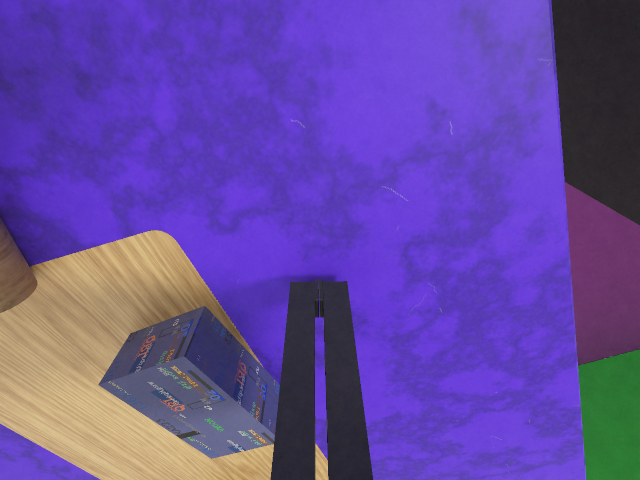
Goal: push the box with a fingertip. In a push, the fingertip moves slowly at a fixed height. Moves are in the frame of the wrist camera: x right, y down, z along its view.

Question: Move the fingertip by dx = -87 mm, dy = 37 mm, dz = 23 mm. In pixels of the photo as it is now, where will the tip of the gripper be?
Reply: (168, 346)

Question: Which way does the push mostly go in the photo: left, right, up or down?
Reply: left

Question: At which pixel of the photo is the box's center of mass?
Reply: (208, 389)

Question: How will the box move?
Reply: It slides, and turns counterclockwise by about 40° (seen from above).

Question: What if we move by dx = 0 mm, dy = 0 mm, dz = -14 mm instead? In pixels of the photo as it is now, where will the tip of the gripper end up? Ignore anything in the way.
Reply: (318, 293)

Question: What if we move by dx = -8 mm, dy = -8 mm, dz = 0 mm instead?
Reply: (303, 273)

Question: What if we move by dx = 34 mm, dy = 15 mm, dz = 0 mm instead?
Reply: (387, 318)
